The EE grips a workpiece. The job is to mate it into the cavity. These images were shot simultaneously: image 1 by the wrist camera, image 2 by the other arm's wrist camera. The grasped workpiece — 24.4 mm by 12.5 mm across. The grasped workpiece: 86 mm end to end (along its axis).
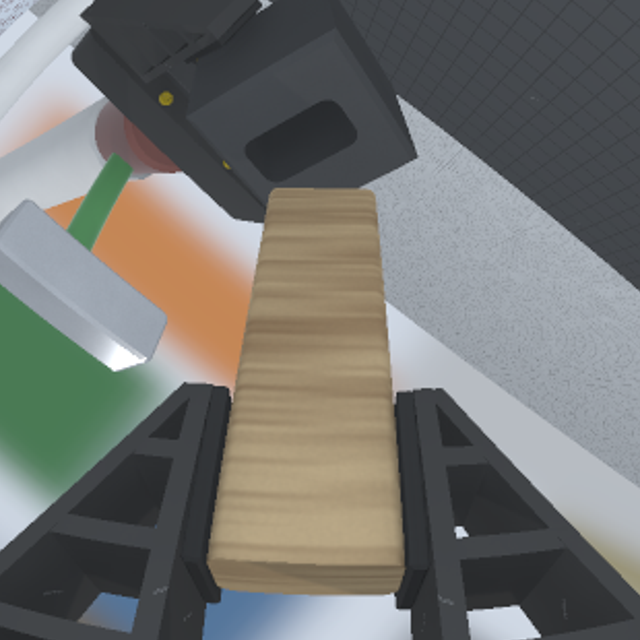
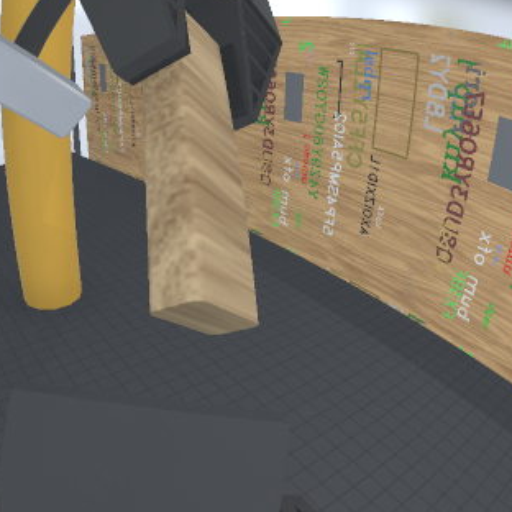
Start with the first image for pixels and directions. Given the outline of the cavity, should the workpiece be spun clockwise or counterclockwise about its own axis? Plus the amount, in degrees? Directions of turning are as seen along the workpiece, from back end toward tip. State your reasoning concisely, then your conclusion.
Across its tip, its midline runs from (270, 210) to (375, 211)
Matched to the cavity, that would run from (278, 232) to (368, 188)
So it's rolled about 31° clockwise
=> counterclockwise, 31°
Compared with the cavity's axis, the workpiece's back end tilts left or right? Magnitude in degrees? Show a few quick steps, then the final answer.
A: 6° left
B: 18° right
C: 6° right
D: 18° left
Tip at (322, 211)
50 mm back along its center line: (314, 378)
If it were straight, that would be at (345, 400)
The difference has a component of 28.1 px left
At about 5.91 px/mm, that's 28.1 / 5.91 = 4.8 mm
Its back end leans asin(4.8 / 50) = 6° that way, so its tip points right
=> A
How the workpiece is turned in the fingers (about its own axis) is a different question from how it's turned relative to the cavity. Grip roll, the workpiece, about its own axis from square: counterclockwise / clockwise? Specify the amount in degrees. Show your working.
Across its tip, its midline runs from (270, 210) to (375, 211)
Square in the fingers, that would run from (270, 210) to (375, 212)
So it's rolled about 0°
=> 0°
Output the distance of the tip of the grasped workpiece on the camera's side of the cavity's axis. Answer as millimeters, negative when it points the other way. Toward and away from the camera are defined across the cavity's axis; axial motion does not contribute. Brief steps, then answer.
The first image: tip at (322, 211), cavity at (300, 143)
The second image: tip at (207, 320), cavity at (158, 409)
Let g be the gap along the axis, d the offset away from the first image's camera, and s the offset to the right in the first image
s ≈ 3.5 mm
In the first image it looks 16.2 mm out along the axis: 0.57 g + 0.82 d - 0.02 s = 16.2
In the second image it looks 18.9 mm out along the axis: 1.0 g + 0.05 d - 0.07 s = 18.9
Solving: g = 18.8 mm, d = 6.8 mm
=> -6.8
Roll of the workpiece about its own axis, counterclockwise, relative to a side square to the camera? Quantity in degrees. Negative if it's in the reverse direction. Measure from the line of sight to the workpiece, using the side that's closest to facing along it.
2
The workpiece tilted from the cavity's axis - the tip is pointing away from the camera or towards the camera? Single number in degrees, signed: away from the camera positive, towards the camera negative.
8
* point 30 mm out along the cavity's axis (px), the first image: (308, 224)
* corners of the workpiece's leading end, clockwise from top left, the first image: (268, 187), (376, 188), (373, 233), (271, 232)
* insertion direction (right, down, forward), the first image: [-0.09, -0.62, 0.78]
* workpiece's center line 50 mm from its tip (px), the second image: (190, 123)
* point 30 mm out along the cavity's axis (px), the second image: (177, 266)
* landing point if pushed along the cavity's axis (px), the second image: (196, 414)
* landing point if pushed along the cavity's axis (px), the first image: (316, 162)
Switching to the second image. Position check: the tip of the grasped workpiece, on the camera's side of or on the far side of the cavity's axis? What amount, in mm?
camera's side, 0.6 mm
